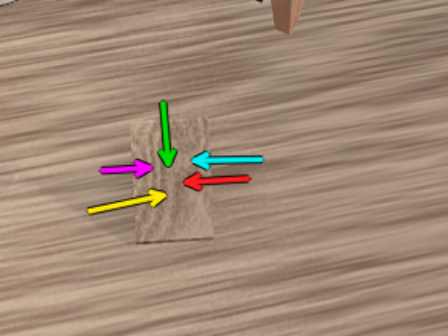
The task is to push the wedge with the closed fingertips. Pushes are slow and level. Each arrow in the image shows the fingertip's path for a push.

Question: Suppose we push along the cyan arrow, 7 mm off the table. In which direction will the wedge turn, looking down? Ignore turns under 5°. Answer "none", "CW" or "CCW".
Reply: CCW
